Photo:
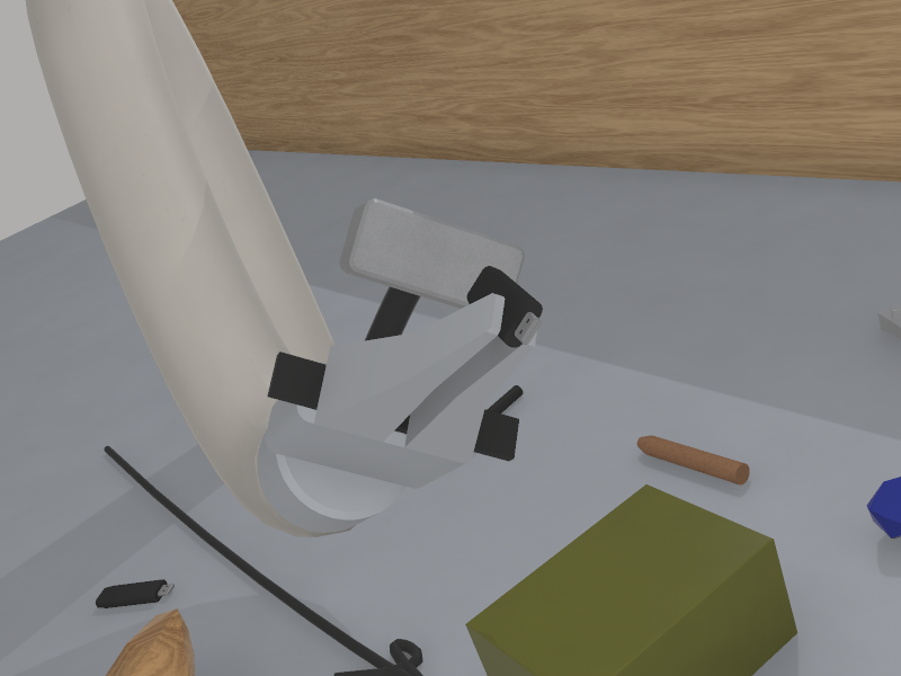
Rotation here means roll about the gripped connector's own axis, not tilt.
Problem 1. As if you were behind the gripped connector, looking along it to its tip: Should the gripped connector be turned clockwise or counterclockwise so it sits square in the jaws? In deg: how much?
12 degrees clockwise
